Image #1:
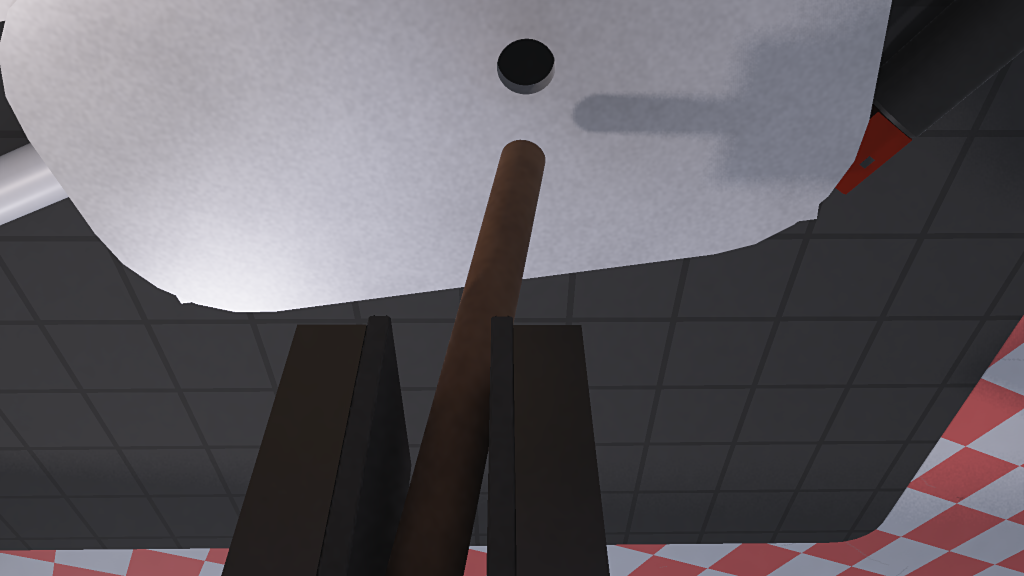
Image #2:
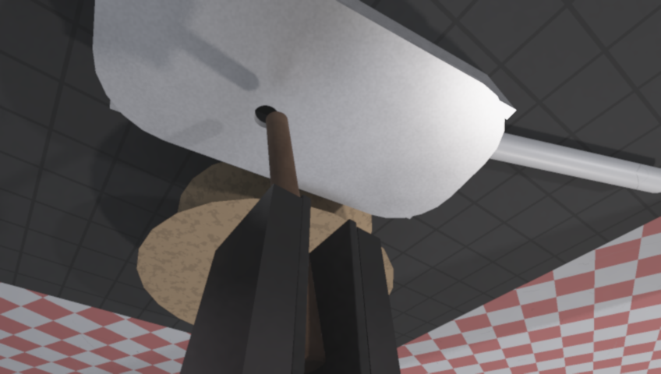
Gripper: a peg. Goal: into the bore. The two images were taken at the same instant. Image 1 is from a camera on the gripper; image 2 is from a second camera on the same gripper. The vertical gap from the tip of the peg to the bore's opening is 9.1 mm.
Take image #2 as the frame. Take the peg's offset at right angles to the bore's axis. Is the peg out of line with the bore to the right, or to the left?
right

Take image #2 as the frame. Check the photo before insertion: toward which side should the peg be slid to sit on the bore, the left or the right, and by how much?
The left, 2 mm

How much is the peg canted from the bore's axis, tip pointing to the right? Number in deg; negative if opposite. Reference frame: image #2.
-10

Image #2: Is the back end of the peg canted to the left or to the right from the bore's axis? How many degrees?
Right, 10°

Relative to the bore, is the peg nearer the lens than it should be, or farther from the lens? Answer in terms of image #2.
Nearer

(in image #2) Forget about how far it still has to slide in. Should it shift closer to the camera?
No
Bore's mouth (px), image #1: [526, 67]
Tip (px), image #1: [523, 157]
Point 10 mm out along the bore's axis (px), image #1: [528, 110]
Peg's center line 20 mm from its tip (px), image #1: [492, 287]
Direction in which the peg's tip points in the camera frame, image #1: [0.14, -0.71, 0.69]
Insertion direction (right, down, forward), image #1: [-0.01, -0.67, 0.74]
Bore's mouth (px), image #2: [266, 117]
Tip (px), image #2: [276, 120]
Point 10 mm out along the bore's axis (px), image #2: [261, 139]
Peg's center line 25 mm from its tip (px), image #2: [286, 201]
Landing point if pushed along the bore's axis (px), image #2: [280, 100]
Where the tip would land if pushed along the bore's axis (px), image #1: [522, 115]
